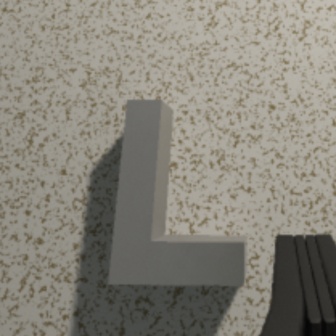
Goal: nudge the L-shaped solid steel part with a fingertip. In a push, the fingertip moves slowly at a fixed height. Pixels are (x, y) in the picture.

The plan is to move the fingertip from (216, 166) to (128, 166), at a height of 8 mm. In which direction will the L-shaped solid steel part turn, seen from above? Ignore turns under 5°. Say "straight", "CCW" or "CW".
CCW
